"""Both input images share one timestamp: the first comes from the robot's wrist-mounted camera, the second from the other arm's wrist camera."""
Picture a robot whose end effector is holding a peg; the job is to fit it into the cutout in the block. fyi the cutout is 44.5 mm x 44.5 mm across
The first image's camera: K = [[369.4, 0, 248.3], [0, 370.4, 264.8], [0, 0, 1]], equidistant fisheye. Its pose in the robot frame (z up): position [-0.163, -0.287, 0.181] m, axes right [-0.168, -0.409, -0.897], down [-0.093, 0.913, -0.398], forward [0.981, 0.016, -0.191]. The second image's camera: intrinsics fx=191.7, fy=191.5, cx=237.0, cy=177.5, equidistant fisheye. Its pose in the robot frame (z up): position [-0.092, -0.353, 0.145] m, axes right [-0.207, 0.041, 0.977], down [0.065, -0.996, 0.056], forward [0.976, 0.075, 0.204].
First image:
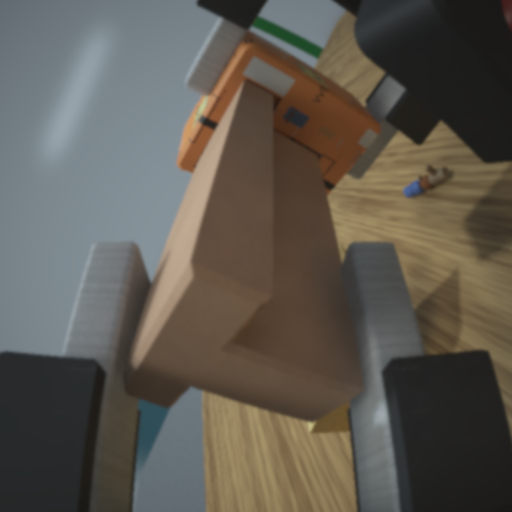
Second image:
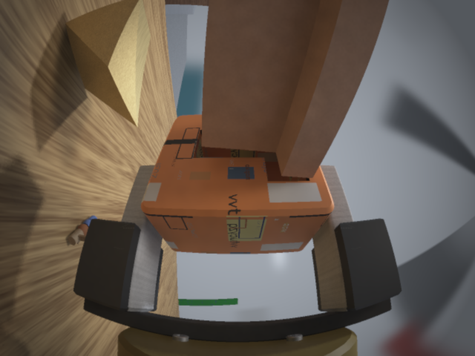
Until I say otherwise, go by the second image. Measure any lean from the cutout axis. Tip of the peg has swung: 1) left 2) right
1
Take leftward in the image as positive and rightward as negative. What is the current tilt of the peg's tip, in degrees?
7°
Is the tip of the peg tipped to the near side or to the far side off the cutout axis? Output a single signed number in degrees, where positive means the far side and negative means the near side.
-1
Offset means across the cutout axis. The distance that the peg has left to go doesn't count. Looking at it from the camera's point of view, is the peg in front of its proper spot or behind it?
front
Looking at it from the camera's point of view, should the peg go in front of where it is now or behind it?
behind
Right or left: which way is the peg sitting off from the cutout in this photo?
right
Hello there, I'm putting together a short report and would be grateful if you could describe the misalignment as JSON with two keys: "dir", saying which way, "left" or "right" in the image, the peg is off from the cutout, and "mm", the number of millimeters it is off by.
{"dir": "right", "mm": 2.3}
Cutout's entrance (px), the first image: (265,148)
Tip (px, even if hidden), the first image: (264,145)
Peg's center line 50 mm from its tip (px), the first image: (260,211)
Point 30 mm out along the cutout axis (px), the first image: (273,186)
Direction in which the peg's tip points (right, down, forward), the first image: [0.06, -0.65, 0.75]
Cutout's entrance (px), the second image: (247,142)
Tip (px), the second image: (253,140)
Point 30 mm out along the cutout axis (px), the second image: (250,74)
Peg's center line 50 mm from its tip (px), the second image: (280,14)
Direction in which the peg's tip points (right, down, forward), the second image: [-0.13, 0.66, 0.74]
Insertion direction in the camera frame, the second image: [0.00, 0.66, 0.75]
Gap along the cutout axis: 2.6 mm
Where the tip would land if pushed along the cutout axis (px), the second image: (252,145)
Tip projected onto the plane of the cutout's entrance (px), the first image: (263,142)
